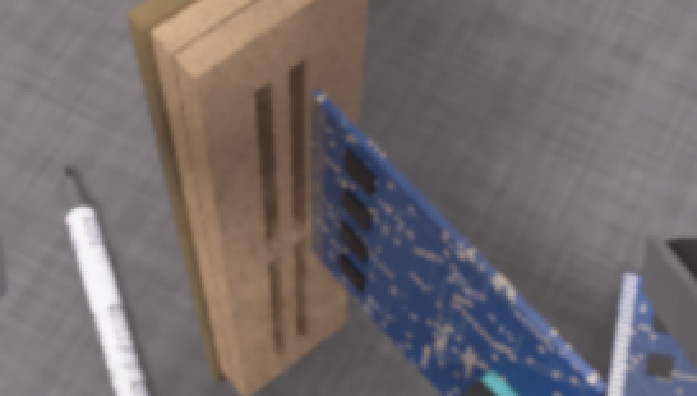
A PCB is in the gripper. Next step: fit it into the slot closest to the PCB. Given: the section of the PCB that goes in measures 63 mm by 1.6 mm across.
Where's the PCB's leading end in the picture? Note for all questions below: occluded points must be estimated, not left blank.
[314, 180]
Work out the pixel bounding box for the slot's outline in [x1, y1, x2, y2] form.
[288, 58, 306, 237]
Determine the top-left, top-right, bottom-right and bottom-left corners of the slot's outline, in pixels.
[288, 69], [304, 58], [306, 228], [293, 237]
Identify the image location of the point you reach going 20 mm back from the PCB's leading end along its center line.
[381, 251]
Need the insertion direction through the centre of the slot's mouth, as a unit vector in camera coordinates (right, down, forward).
[-0.64, -0.70, 0.32]
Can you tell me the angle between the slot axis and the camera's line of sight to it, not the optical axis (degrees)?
66.8
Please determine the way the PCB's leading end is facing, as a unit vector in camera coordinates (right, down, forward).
[-0.64, -0.70, 0.32]
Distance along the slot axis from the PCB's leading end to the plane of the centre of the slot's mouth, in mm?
5.5 mm
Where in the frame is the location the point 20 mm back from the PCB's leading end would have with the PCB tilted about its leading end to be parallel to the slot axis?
[381, 251]
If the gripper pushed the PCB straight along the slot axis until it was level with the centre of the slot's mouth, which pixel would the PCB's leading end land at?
[296, 161]
